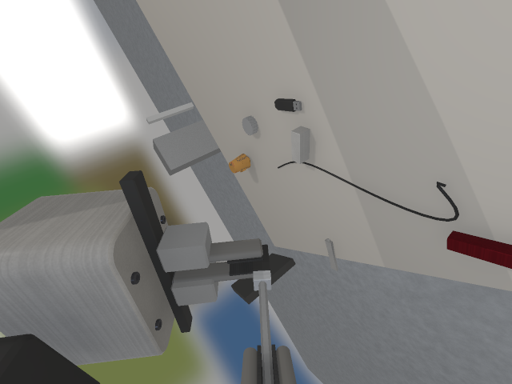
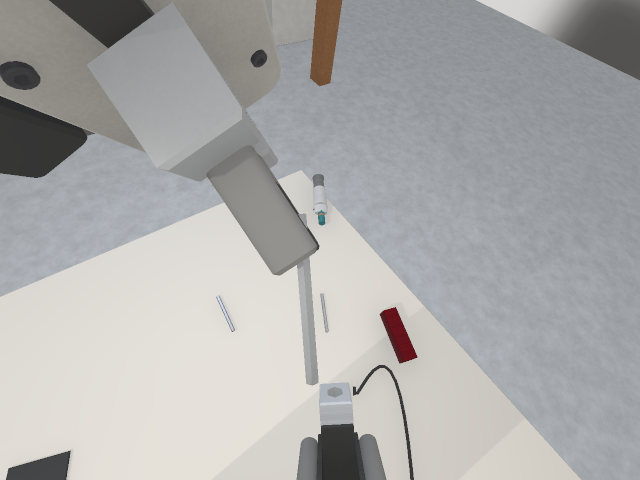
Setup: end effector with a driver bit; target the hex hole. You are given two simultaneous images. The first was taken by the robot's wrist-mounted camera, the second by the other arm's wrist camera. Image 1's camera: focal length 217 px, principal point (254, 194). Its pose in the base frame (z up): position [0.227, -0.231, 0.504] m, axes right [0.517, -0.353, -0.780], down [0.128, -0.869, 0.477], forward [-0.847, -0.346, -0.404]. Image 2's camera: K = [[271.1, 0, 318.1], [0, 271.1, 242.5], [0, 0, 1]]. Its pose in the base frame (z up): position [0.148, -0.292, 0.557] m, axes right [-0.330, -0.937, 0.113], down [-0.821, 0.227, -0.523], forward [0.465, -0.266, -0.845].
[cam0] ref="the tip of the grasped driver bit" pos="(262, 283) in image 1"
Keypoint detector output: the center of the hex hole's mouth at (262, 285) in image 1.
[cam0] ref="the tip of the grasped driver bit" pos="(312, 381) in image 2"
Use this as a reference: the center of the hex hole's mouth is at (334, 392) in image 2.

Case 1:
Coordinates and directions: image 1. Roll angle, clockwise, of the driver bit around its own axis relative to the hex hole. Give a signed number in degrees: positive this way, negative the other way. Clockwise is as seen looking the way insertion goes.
-3
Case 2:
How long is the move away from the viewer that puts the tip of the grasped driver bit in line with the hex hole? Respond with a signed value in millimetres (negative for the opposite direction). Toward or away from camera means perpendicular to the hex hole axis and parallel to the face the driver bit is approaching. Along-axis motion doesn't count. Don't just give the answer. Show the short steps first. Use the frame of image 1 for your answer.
Image 1: tip at (262, 283), hex hole at (262, 285)
Image 2: tip at (312, 381), hex hole at (334, 392)
Let g be the gap along the axis, d the offset away from image 1's camera, and s the offset to the right in image 1
s ≈ 0.1 mm
In image 1 it looks -0.9 mm out along the axis: 0.8 g + 0.6 d = -0.9
In image 2 it looks -5.4 mm across the axis (right is positive): 1.0 d = -5.4
Solving: g = 2.9 mm, d = -5.4 mm
=> +5.4
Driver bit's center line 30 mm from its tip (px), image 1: (267, 361)
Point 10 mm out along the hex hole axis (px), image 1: (263, 305)
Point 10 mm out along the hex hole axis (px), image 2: (332, 353)
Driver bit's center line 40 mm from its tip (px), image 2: (300, 221)
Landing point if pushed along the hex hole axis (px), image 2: (313, 393)
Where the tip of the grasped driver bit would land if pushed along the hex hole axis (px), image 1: (262, 277)
